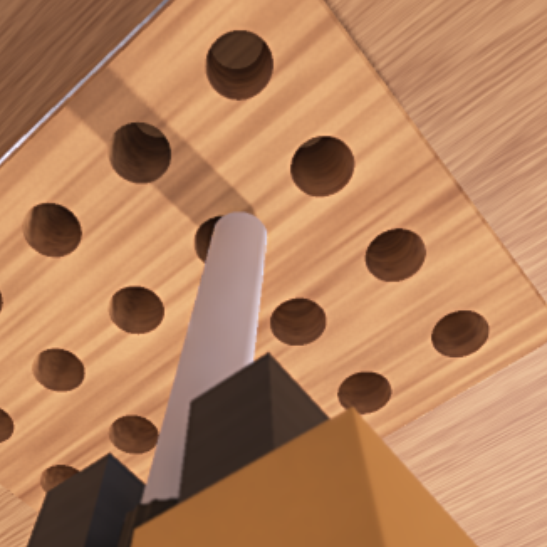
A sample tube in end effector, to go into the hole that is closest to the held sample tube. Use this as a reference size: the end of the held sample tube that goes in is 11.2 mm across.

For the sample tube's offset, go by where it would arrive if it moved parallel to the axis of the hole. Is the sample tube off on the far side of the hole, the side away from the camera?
No
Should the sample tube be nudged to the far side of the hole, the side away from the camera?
Yes
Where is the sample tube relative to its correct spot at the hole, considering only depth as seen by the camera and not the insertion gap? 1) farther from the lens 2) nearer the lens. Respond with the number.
2
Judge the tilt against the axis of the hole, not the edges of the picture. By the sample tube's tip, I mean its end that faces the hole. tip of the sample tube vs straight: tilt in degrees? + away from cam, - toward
-5°
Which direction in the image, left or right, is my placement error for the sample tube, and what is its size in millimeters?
Right, 3.6 mm
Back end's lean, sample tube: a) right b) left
b
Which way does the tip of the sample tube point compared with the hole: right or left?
Right
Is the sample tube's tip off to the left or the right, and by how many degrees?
The right, 6°
